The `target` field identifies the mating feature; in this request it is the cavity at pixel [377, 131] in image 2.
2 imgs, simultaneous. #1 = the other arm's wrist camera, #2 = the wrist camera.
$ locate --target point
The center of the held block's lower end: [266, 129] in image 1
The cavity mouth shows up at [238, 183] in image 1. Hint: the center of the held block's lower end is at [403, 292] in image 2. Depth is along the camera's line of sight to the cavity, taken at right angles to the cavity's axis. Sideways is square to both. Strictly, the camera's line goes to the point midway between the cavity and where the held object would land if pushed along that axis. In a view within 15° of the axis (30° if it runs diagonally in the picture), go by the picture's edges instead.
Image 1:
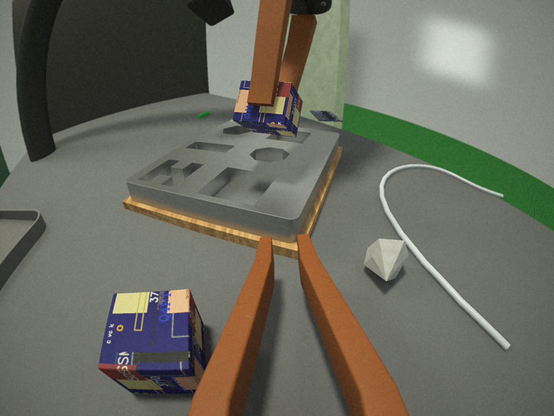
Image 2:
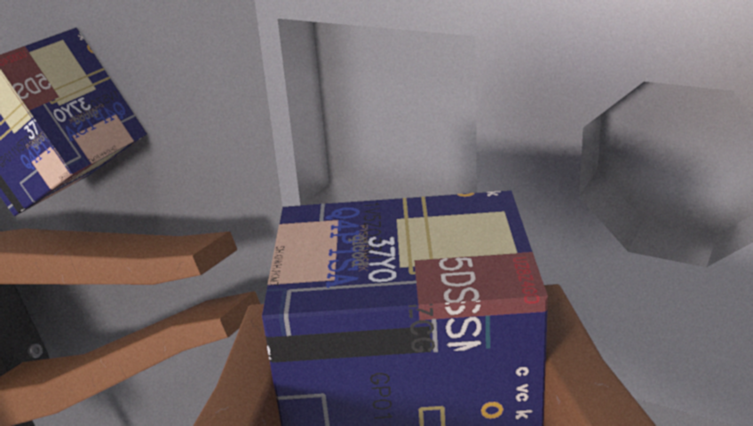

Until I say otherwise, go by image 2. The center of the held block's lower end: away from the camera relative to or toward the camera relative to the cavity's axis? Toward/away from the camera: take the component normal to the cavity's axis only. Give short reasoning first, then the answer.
Image 2: leading end at [403, 292], cavity at [377, 131]
Image 1: leading end at [266, 129], cavity at [238, 183]
Let g be the gap along the axis, d the offset away from image 2's camera, and s the offset downward in image 2
s ≈ 24.3 mm
In image 2 it looks 12.6 mm out along the axis: 0.6 g + 0.79 d - 0.1 s = 12.6
In image 1 it looks 36.1 mm out along the axis: 0.88 g - 0.45 d + 0.14 s = 36.1
Solving: g = 33.8 mm, d = -6.6 mm
Final answer: toward
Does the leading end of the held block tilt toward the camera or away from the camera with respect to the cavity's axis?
away
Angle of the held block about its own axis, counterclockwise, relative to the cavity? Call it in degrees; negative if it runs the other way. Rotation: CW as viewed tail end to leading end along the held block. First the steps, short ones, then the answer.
Across its leading end, its midline runs from [296, 299] to [510, 284]
Matched to the cavity, that would run from [296, 298] to [510, 285]
So it's rolled about 1° counterclockwise
Final answer: +1
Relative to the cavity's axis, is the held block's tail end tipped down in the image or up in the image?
down
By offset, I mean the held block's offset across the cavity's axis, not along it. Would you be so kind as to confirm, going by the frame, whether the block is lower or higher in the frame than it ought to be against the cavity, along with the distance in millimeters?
Lower, 24.3 mm
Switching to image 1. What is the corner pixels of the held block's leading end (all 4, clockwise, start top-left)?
[232, 120], [283, 125], [296, 137], [252, 132]
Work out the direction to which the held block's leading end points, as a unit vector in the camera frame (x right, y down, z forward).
[-0.18, 0.98, 0.11]
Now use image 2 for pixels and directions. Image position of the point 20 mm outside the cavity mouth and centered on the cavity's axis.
[324, 172]
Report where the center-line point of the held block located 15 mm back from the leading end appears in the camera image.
[407, 349]
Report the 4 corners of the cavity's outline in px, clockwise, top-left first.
[277, 18], [475, 36], [477, 243], [300, 206]
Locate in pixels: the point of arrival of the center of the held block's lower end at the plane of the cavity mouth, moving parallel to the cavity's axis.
[482, 202]
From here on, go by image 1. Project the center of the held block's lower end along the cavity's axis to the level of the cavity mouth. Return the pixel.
[266, 172]
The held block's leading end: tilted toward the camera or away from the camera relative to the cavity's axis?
toward
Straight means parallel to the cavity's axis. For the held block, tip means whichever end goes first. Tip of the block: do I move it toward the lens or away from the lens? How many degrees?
Away from the lens, 27°
